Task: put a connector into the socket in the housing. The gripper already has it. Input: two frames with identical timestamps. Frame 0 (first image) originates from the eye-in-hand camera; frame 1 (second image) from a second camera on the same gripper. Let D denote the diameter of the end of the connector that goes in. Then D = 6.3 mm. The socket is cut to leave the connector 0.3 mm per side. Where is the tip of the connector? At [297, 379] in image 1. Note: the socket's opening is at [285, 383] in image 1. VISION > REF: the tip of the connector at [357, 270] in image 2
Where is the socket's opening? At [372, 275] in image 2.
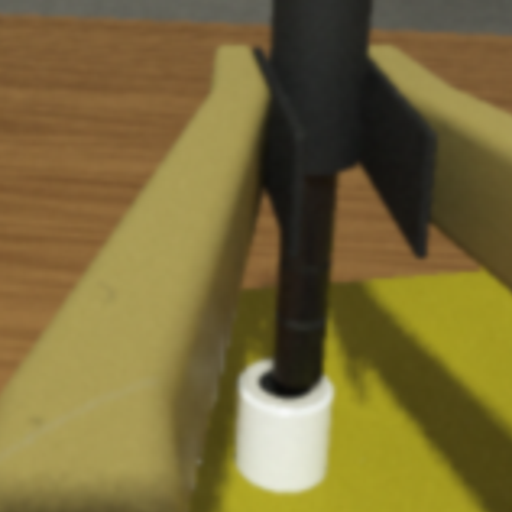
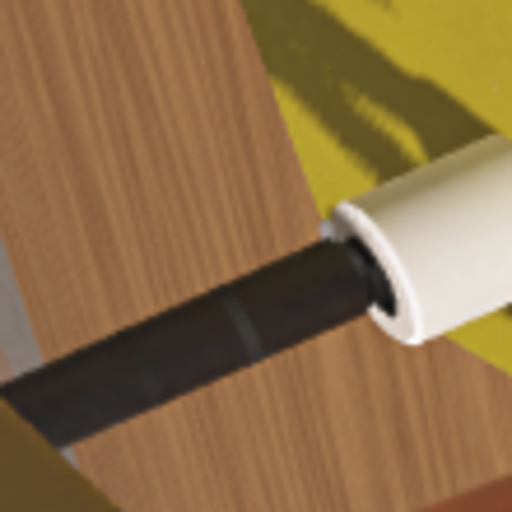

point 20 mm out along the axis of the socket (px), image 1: [294, 239]
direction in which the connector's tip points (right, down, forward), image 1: [0.00, 0.94, 0.34]
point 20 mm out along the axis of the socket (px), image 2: [112, 391]
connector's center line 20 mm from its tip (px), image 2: [97, 387]
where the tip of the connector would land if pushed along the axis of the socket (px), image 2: [371, 264]
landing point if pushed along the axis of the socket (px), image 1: [296, 386]
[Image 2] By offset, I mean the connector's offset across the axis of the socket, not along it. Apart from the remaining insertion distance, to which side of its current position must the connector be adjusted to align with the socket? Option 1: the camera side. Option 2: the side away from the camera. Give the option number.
2
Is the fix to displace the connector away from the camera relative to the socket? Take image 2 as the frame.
Yes
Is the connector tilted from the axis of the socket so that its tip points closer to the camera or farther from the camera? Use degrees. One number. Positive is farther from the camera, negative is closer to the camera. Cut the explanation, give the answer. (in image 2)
0
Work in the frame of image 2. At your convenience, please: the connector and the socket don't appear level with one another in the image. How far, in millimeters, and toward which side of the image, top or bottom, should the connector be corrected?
Toward the bottom, 1 mm
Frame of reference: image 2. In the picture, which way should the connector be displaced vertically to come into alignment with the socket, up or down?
Down
